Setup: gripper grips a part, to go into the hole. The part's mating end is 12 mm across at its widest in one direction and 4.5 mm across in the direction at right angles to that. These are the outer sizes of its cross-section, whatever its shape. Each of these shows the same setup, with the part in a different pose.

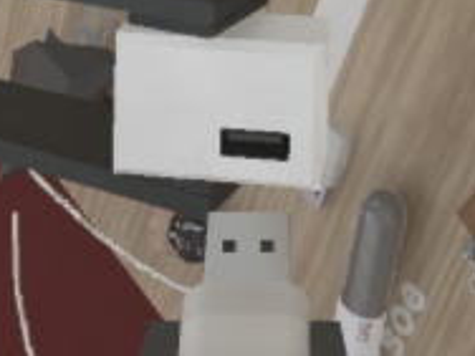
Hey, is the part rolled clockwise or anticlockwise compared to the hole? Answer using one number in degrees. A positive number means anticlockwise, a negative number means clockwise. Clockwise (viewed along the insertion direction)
0
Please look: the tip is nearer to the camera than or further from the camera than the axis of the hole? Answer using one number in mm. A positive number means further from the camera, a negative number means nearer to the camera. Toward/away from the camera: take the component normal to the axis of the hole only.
-1.9

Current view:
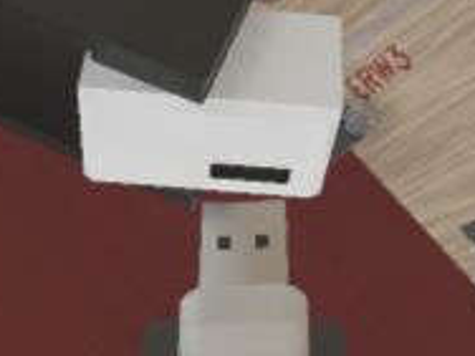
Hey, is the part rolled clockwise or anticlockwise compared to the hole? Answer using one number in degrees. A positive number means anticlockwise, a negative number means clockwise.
6
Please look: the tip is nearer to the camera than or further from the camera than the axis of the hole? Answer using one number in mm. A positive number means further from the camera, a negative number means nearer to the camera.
-4.8

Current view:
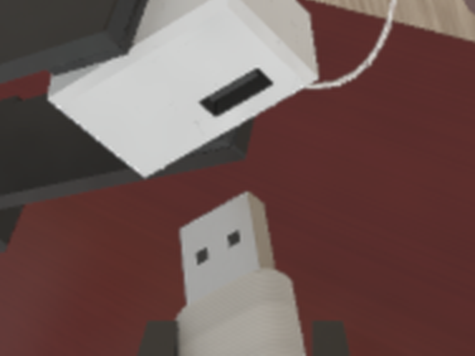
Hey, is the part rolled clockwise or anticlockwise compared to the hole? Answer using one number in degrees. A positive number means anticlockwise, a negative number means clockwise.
-4
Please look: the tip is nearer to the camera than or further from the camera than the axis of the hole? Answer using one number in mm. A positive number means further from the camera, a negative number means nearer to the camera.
-0.5

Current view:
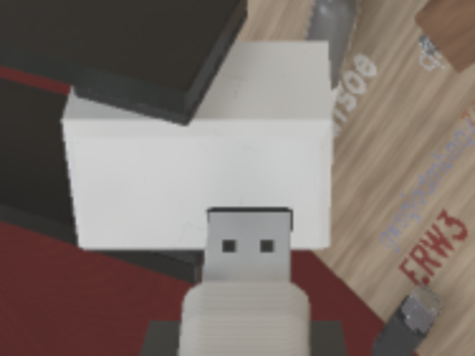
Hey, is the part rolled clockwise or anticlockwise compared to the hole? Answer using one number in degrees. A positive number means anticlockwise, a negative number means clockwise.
0
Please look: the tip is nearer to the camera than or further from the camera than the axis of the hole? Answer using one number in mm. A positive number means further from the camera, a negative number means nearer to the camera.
0.0

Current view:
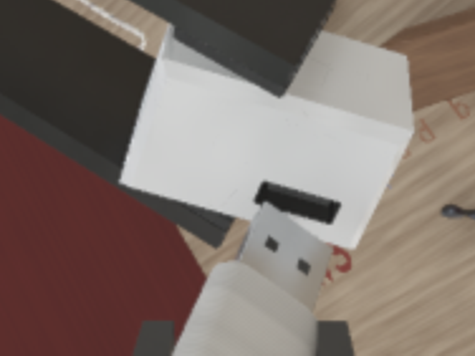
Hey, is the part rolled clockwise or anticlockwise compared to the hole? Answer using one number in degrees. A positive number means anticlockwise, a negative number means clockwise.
-9
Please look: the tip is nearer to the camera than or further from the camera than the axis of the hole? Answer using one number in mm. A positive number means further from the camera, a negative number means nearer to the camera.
1.6

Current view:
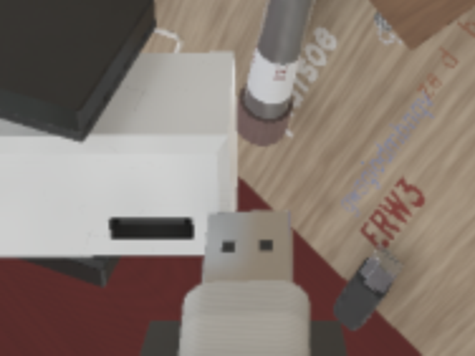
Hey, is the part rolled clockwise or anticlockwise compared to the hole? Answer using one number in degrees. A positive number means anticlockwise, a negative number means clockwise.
3
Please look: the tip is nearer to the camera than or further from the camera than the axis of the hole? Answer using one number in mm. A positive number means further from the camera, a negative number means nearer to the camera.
-4.2

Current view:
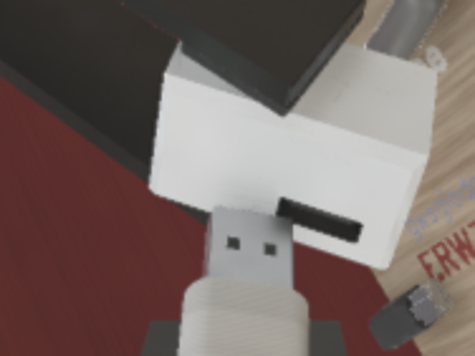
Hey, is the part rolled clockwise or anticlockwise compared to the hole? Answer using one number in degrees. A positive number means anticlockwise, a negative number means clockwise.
-4
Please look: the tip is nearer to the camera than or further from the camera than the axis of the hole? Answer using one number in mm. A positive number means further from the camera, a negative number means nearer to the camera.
2.8

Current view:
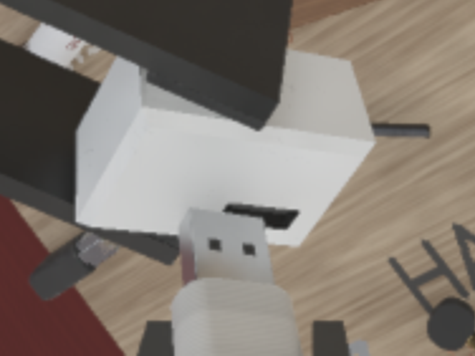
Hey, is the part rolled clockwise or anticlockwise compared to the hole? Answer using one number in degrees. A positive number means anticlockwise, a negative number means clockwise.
0
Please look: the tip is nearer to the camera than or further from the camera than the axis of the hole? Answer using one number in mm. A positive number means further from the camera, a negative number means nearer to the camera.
-5.8
